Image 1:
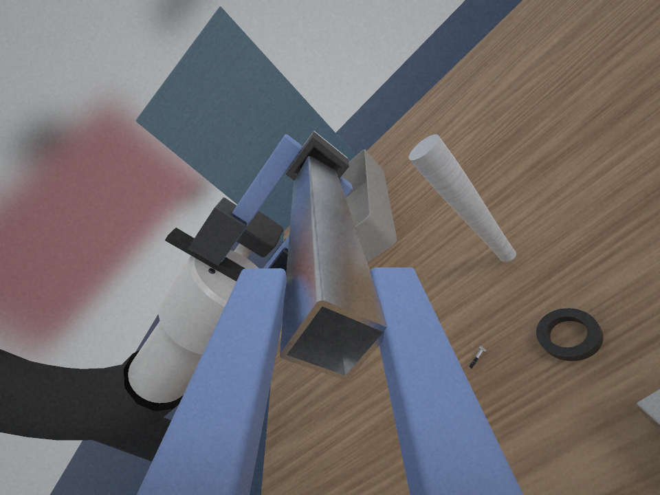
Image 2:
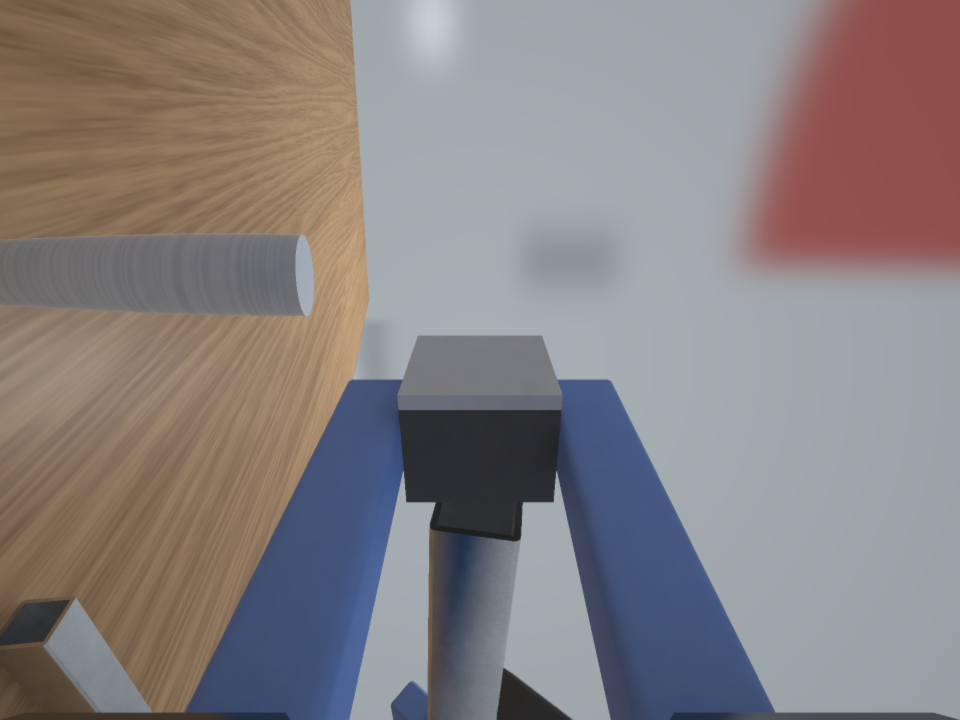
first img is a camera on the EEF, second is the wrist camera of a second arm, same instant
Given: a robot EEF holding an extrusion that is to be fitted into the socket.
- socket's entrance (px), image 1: (317,170)
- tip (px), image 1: (315,177)
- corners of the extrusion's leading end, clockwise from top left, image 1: (308,154), (337,171), (320,199), (292,183)
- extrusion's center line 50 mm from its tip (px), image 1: (318,209)
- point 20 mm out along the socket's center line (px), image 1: (316,179)
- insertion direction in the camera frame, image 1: [-0.01, -0.49, 0.87]
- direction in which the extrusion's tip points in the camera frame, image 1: [-0.08, -0.49, 0.87]
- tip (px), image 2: (479,502)
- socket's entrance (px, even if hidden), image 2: (479,457)
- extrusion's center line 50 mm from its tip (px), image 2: (469,636)
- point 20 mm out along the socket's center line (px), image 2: (479,525)
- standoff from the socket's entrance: 11 mm
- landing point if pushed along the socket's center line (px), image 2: (479,462)
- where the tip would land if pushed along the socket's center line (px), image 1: (315,172)
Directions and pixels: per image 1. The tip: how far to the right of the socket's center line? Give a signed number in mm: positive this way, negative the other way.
-1
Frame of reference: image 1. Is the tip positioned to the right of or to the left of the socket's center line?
left
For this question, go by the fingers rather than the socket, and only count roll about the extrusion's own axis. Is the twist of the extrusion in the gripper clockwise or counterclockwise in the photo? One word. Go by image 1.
clockwise
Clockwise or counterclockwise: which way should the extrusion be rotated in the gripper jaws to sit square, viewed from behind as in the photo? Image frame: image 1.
Counterclockwise
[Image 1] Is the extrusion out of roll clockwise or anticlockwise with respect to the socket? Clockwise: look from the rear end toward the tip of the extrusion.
anticlockwise
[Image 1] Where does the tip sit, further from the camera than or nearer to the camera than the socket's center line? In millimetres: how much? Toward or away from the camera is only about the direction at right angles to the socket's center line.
further, 2 mm
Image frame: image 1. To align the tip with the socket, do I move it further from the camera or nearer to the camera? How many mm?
nearer, 2 mm
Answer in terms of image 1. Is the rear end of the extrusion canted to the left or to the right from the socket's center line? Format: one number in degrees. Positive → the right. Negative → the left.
4
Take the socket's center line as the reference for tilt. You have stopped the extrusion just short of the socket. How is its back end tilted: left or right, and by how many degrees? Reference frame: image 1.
Right, 4°
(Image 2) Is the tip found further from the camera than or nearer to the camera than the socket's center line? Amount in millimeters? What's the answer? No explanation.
nearer, 2 mm
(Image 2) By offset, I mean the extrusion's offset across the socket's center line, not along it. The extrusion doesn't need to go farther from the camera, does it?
Yes, it does.
